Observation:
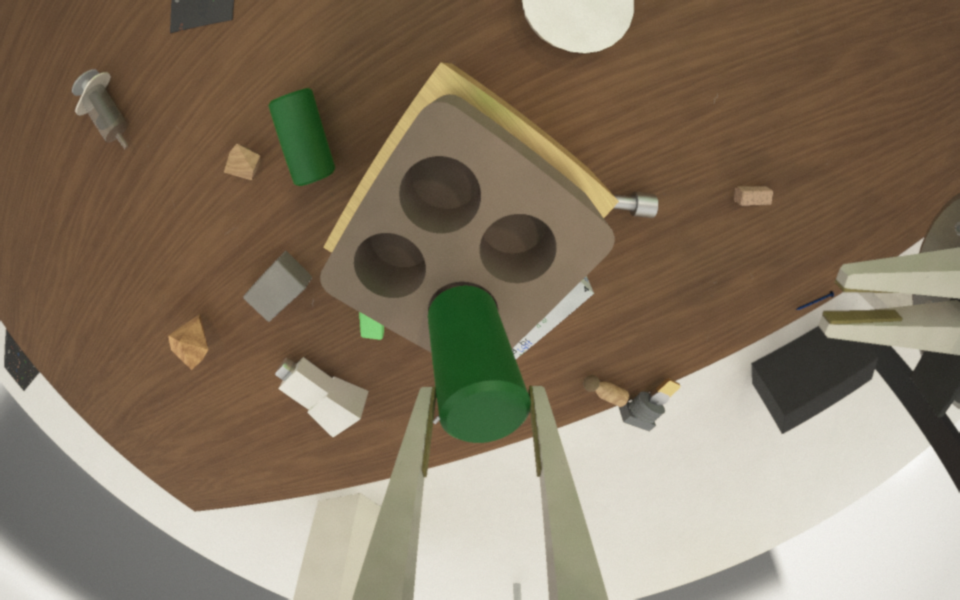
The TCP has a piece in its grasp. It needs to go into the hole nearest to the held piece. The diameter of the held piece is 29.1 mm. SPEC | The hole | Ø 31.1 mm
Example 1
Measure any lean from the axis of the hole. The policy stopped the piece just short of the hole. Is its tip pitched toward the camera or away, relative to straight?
Its tip is pitched away from the camera.

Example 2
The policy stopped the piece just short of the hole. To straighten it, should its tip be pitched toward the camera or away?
Its tip should be pitched toward the camera.

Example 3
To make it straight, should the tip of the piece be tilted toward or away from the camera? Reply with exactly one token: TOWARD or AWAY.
TOWARD

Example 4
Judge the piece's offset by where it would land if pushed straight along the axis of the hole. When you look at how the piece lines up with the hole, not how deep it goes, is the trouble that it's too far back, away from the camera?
No

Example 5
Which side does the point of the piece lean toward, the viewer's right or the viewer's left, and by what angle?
The viewer's left, 10.2°
